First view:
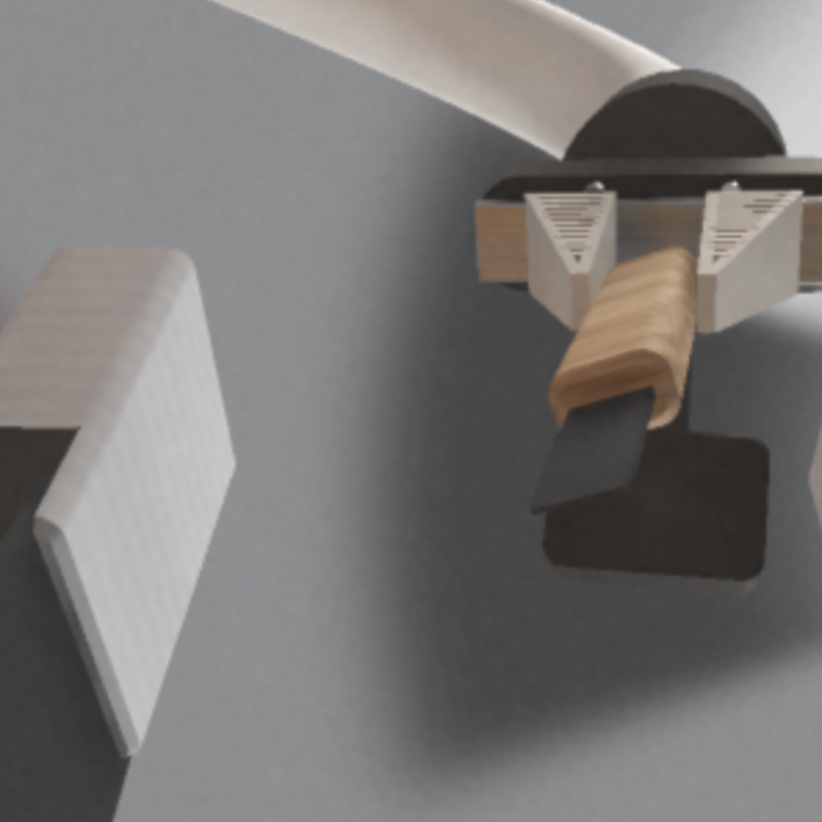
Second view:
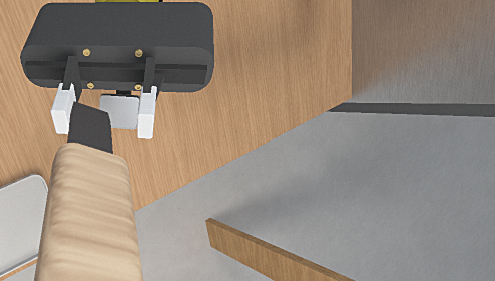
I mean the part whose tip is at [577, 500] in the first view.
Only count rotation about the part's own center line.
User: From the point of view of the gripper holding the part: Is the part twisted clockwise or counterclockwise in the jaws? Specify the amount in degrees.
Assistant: Clockwise, 18 degrees

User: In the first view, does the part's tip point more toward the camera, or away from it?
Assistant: Toward

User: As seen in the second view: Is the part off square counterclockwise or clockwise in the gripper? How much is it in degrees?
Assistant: Clockwise, 18 degrees
